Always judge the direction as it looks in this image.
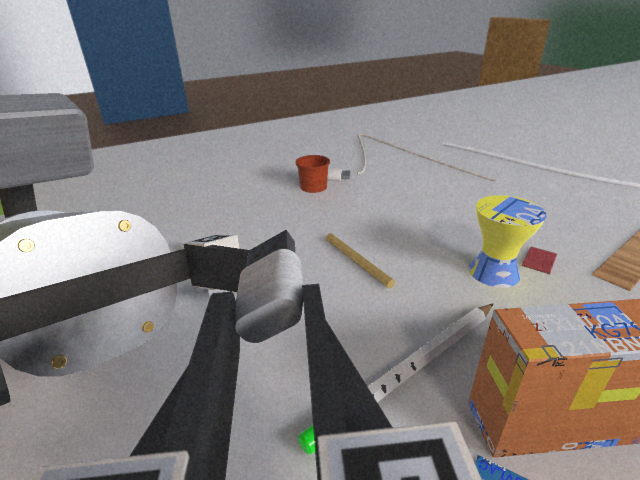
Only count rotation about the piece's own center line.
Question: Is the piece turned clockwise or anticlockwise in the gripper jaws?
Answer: Anticlockwise
